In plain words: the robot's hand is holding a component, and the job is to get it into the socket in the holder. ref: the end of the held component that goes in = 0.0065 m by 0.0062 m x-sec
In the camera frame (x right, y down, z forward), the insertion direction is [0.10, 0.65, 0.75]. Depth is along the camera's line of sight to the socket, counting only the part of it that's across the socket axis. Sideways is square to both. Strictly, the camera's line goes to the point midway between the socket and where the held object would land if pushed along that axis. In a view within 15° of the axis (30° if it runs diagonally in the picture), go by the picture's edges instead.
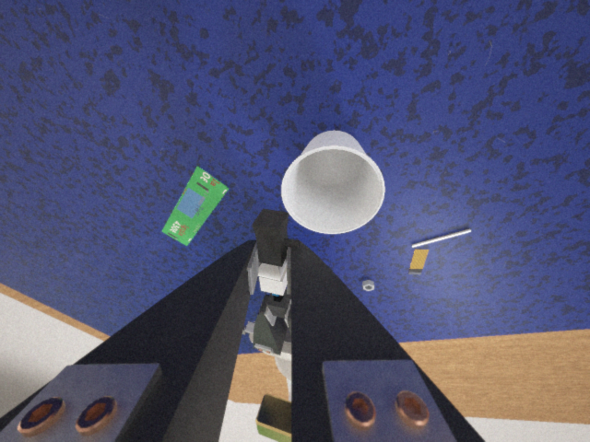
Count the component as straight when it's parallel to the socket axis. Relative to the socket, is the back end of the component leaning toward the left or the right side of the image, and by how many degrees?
Toward the right side, 11 degrees
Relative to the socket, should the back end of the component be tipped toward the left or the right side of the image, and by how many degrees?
Toward the left side, 11 degrees
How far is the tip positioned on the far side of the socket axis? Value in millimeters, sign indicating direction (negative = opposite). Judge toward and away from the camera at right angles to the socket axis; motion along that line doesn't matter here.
-2
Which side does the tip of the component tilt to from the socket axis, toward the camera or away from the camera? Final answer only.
toward
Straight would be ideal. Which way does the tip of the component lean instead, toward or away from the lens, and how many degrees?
Toward the lens, 9°
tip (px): (276, 292)
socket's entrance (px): (278, 296)
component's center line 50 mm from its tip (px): (272, 230)
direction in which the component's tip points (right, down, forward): [-0.01, 0.80, 0.60]
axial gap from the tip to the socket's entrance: 12 mm
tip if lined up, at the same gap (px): (275, 289)
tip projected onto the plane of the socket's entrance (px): (279, 299)
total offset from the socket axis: 2 mm
